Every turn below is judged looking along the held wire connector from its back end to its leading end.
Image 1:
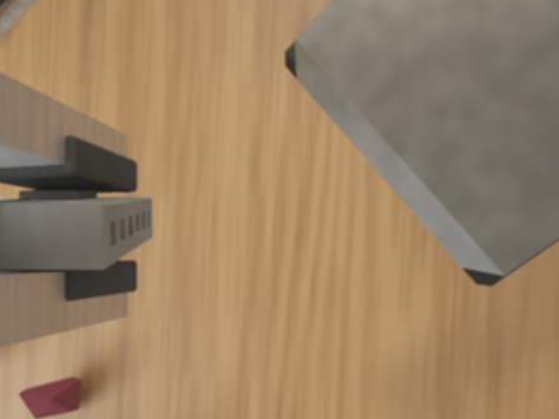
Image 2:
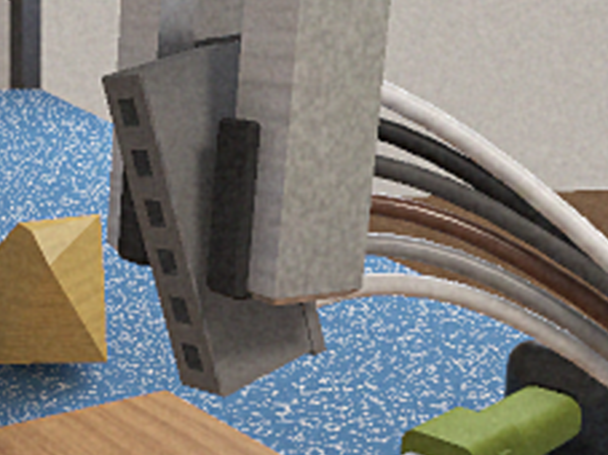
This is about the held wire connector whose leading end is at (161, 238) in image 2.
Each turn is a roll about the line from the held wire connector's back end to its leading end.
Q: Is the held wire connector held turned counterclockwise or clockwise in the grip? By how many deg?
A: 8° clockwise
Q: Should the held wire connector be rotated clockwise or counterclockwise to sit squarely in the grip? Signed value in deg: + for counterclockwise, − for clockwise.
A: 8
